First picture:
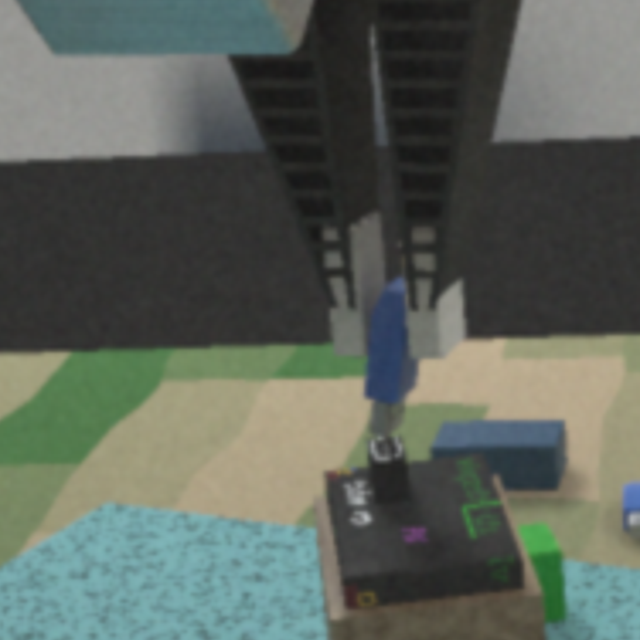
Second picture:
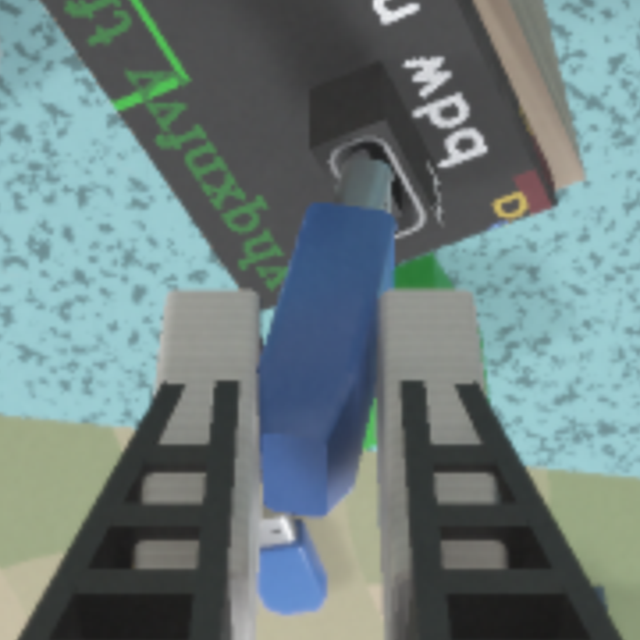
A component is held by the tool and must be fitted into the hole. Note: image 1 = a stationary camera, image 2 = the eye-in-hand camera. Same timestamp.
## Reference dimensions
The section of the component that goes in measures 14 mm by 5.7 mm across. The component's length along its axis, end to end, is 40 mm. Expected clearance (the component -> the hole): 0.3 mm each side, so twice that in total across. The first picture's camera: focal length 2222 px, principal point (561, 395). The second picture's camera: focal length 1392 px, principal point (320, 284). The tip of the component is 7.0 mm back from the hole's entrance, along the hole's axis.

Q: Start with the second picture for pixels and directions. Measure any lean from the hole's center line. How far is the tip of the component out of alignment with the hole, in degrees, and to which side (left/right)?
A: 11 degrees, right
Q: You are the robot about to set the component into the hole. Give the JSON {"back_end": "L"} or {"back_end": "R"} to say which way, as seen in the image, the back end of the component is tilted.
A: {"back_end": "L"}
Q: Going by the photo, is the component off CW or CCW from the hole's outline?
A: It's off 25° CW.
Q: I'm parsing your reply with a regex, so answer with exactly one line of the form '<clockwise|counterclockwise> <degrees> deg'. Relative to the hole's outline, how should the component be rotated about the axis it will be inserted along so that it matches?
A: counterclockwise 25 deg
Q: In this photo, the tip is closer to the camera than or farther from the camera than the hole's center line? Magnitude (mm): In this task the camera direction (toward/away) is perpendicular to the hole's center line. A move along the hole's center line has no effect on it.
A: closer, 3.1 mm
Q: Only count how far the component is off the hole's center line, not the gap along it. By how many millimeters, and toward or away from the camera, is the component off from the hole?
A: 3.1 mm toward the camera.
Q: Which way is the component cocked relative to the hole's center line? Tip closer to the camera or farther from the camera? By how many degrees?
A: closer, 1°
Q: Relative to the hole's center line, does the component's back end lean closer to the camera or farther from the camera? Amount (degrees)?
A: farther, 1°
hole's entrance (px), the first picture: (386, 448)
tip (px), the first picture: (386, 427)
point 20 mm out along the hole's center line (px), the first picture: (380, 378)
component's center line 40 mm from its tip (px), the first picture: (401, 286)
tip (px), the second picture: (366, 206)
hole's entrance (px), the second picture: (378, 189)
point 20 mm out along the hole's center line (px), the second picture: (383, 302)
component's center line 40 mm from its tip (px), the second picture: (295, 475)
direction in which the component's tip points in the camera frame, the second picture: [0.19, -0.67, 0.72]
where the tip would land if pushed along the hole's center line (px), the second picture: (364, 169)
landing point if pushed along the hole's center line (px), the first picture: (388, 452)
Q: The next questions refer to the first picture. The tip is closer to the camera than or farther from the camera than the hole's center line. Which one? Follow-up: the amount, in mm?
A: closer, 3.4 mm
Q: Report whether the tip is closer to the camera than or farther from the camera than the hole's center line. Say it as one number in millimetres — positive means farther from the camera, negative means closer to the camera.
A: -3.4
